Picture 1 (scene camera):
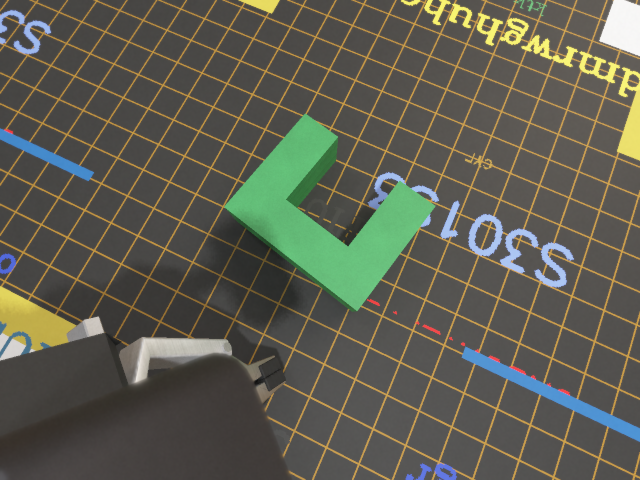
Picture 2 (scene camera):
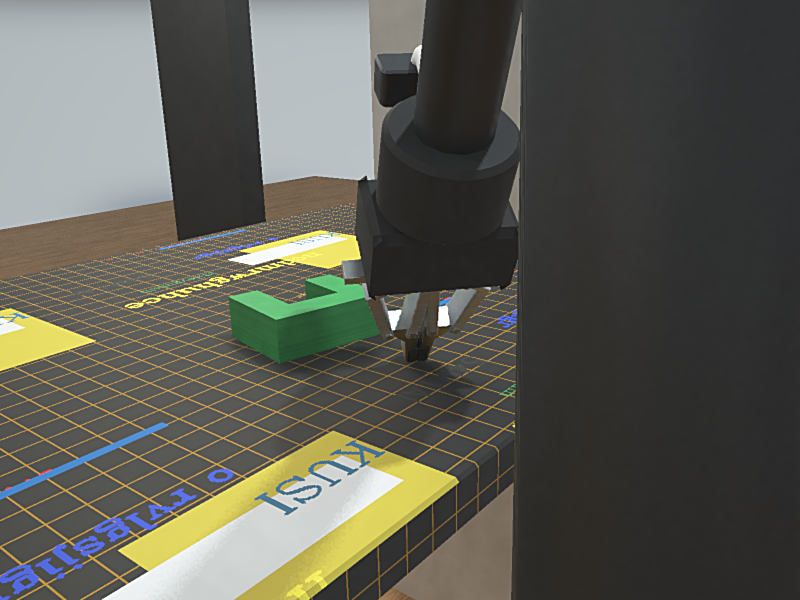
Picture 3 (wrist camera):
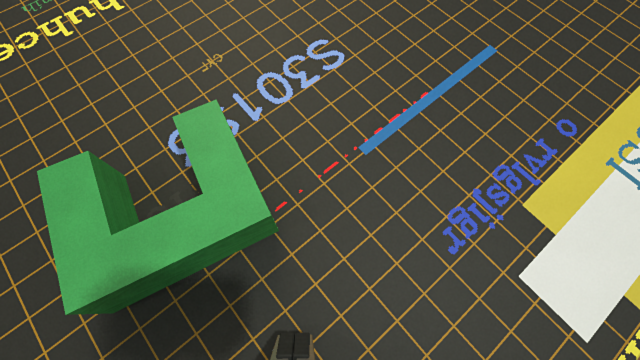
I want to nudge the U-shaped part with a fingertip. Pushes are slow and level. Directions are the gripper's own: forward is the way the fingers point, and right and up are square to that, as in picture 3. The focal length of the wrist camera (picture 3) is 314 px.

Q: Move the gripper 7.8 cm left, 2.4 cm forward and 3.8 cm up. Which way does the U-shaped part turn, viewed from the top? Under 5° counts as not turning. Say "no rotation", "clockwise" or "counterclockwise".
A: clockwise
